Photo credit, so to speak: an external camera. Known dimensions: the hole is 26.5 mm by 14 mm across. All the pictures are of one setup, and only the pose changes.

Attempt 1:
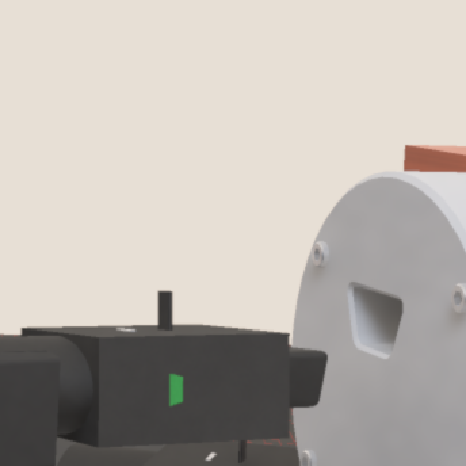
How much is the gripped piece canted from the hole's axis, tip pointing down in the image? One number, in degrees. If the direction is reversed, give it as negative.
0
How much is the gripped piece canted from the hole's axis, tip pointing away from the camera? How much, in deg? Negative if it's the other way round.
3
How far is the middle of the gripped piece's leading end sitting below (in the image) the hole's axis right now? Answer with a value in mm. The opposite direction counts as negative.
12.6
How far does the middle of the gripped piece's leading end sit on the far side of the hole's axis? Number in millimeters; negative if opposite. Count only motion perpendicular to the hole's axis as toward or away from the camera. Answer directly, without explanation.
-5.9
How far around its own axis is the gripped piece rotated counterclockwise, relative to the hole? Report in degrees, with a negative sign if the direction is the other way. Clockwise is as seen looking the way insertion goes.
7

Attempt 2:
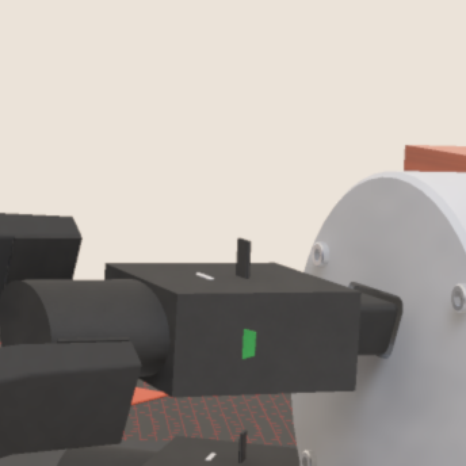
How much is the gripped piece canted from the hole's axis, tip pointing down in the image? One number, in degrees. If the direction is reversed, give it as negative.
0
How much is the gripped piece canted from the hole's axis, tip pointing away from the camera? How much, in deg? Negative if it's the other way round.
0
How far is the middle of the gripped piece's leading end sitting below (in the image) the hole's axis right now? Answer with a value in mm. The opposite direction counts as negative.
0.3
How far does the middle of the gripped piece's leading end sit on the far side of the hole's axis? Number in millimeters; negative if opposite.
0.0
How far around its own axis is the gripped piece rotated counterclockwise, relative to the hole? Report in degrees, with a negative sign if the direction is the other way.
0

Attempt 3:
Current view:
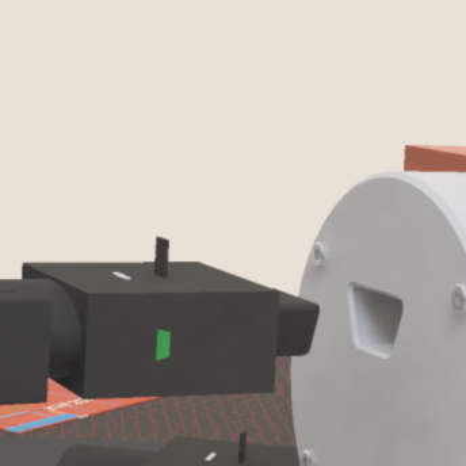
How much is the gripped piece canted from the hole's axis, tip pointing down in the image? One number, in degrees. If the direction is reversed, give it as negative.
0
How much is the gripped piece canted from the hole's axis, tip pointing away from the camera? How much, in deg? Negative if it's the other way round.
0
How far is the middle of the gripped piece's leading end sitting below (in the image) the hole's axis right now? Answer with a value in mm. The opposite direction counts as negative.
0.0
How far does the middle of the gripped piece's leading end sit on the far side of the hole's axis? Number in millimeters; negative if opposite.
0.0
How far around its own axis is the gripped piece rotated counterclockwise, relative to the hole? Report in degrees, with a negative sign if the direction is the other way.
0

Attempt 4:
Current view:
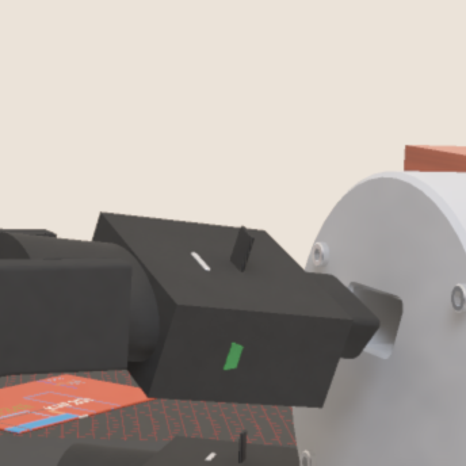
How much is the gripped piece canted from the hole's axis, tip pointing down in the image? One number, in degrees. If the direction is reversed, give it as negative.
5
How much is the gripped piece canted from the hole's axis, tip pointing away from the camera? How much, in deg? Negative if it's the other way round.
6
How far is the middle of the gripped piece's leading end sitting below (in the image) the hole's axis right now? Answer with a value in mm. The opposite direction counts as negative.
-0.2
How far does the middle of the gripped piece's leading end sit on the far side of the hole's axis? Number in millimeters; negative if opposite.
0.0
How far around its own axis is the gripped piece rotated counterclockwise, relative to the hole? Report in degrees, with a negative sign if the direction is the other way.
-18

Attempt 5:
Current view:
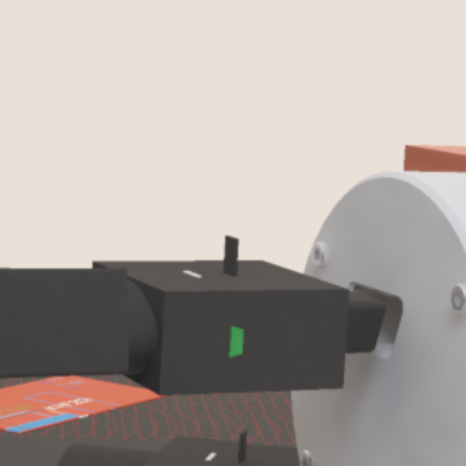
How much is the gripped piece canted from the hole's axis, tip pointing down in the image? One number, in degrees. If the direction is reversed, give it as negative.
0
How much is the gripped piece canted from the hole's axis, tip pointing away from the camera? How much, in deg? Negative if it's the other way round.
0
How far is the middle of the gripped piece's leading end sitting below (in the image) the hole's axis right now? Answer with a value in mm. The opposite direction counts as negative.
-0.3
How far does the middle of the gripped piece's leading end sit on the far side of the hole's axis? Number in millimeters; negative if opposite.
0.1
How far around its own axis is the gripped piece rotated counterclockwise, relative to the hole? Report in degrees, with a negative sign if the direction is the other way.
0

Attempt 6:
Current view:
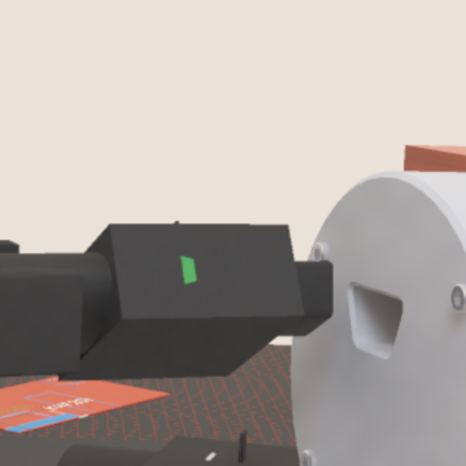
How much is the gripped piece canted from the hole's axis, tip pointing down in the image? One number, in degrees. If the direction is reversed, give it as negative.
0
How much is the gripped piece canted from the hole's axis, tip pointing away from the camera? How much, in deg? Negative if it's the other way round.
0
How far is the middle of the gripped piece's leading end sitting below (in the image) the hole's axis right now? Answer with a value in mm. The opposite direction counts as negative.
-5.0
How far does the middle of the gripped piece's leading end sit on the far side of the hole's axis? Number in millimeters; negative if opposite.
14.9
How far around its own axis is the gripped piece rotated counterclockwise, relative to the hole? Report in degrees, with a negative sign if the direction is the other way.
29

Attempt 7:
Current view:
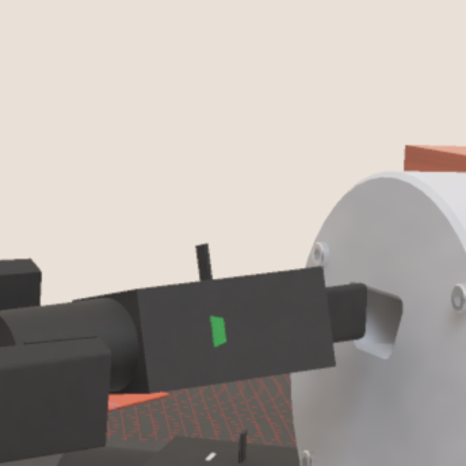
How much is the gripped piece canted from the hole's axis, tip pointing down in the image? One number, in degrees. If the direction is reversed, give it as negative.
-6
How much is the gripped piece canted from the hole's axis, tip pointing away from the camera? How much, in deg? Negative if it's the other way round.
-1
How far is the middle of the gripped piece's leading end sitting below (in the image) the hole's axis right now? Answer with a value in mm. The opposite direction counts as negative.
-2.3
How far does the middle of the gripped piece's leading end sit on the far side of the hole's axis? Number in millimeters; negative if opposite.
-0.5
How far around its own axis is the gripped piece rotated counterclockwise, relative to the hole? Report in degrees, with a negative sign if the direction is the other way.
12

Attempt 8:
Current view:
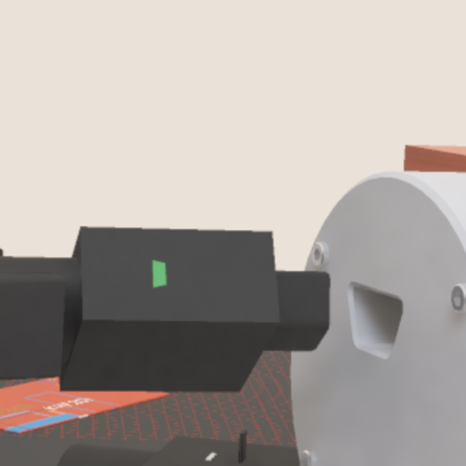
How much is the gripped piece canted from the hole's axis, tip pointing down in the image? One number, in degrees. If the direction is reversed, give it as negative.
2
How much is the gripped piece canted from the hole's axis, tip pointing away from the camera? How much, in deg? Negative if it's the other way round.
-12
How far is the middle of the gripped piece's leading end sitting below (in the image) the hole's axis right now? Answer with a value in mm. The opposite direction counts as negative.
-1.6
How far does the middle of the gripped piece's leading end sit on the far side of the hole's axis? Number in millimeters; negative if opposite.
6.2
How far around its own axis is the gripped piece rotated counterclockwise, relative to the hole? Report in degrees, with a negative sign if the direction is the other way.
32
